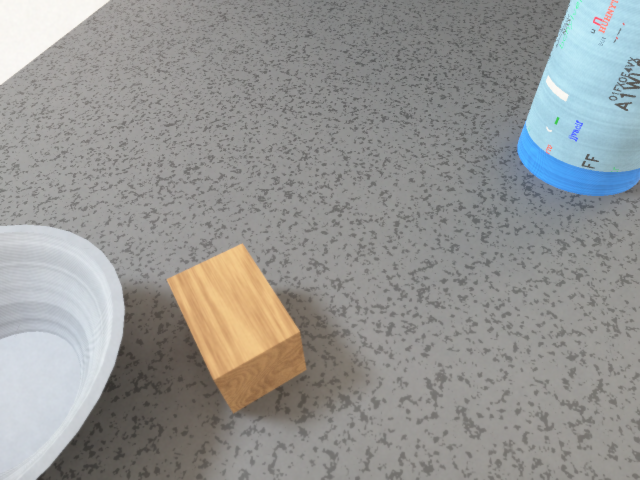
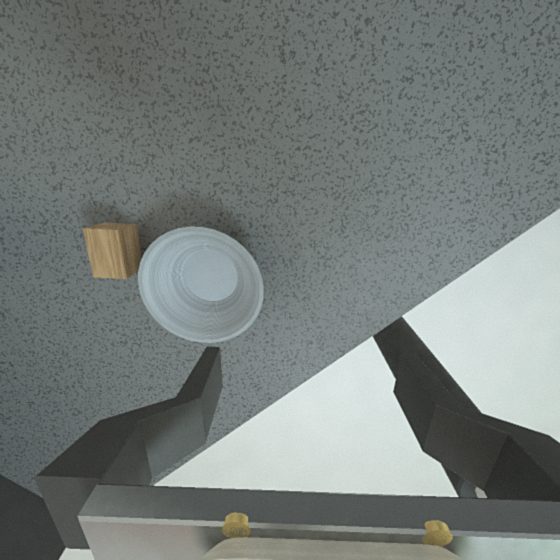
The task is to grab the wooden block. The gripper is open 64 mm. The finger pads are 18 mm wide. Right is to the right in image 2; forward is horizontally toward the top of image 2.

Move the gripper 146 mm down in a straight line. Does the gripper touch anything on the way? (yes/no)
yes
